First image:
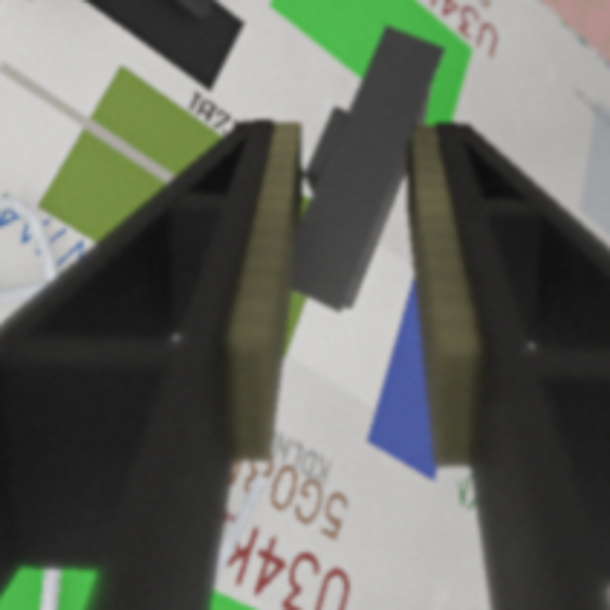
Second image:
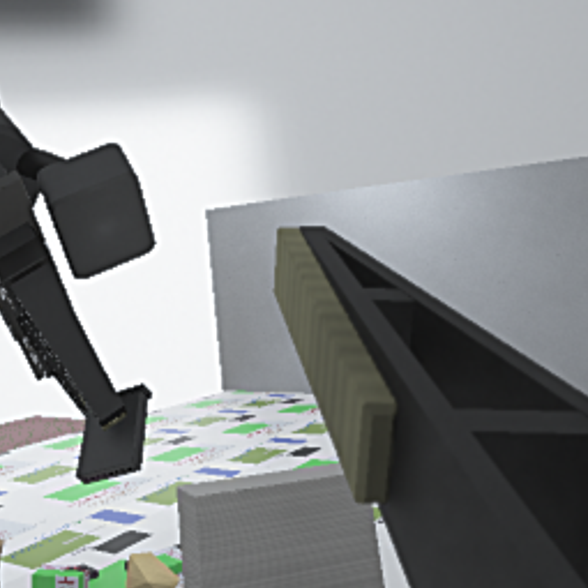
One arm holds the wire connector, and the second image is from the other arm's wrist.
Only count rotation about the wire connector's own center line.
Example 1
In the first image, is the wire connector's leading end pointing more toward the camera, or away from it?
away
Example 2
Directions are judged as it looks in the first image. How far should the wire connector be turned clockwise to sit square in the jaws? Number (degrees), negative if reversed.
-23
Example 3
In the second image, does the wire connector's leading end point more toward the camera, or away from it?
toward
